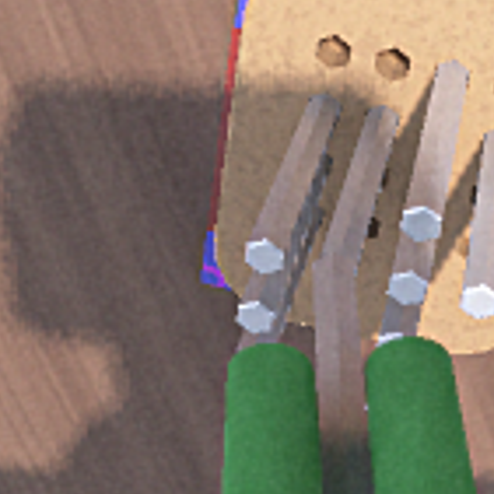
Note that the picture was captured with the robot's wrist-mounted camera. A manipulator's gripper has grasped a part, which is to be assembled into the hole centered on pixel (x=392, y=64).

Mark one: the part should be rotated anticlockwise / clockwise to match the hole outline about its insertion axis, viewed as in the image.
clockwise
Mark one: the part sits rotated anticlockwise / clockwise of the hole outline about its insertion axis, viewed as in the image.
anticlockwise
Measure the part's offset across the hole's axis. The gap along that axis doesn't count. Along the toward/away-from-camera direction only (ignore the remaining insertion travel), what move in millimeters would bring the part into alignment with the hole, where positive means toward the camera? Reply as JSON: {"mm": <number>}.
{"mm": 3.1}
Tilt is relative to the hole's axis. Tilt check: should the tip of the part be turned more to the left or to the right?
right
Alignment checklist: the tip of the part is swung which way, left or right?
left
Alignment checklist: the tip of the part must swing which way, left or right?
right
